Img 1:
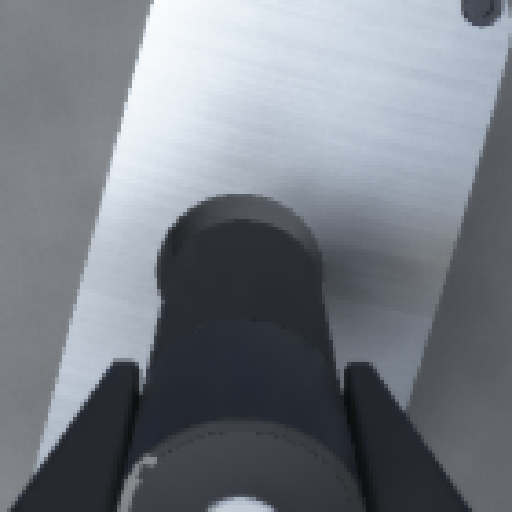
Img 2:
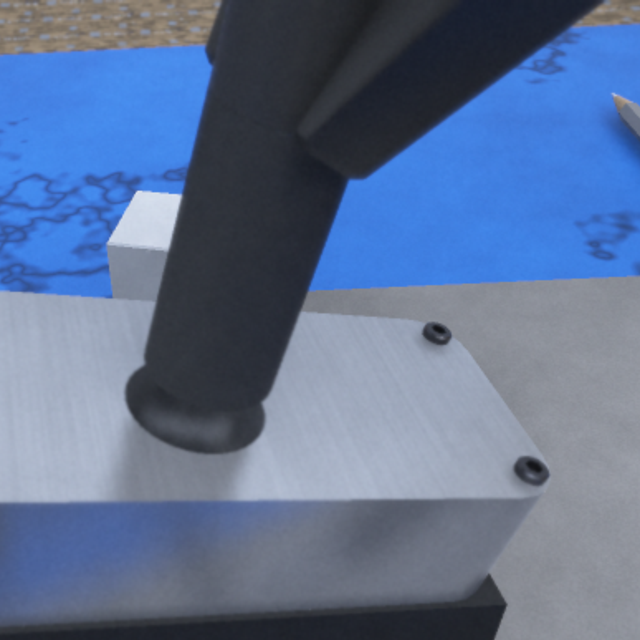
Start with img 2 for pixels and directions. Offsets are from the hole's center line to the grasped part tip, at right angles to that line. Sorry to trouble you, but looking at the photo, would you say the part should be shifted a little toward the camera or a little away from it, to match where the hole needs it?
toward
